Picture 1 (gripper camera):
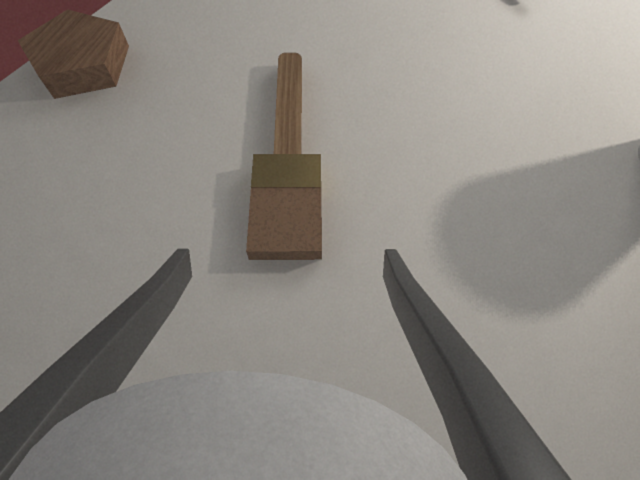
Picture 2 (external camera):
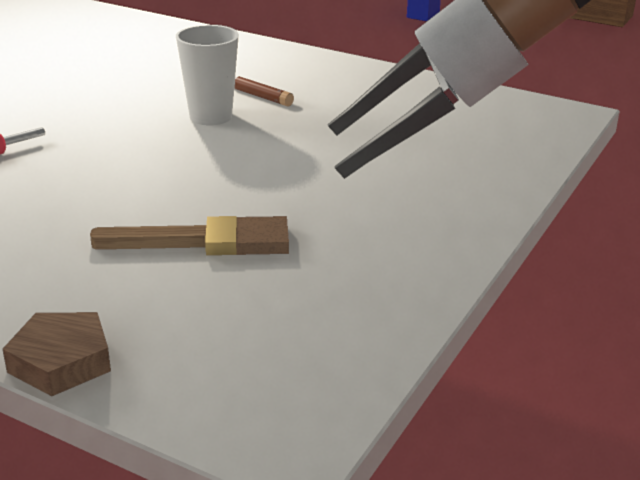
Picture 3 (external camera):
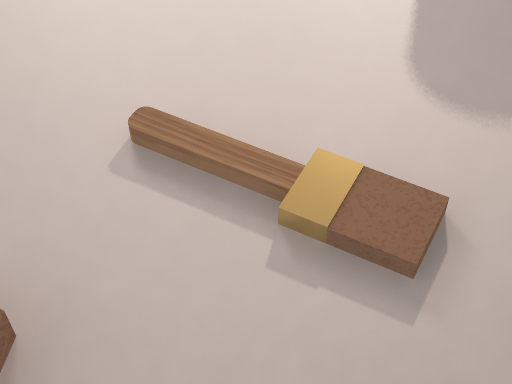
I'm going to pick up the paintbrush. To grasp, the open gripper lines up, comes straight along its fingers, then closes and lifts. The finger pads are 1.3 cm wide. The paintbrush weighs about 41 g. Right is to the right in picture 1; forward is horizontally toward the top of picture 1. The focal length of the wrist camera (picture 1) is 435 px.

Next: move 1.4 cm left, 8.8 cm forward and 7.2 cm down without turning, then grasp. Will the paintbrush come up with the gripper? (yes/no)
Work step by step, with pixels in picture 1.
Open fingertips: (216, 183) and (336, 184)
Their height above the table: 1.2 cm
Way in: clear.
The fingers overlap it by 0.8 cm from their tips.
Width at the pads: 4.5 cm
Once gripped, the pads press on it head-on.
Weight: about 41 g
Center of mass: (287, 162)
The pads can hold that.
Answer: yes
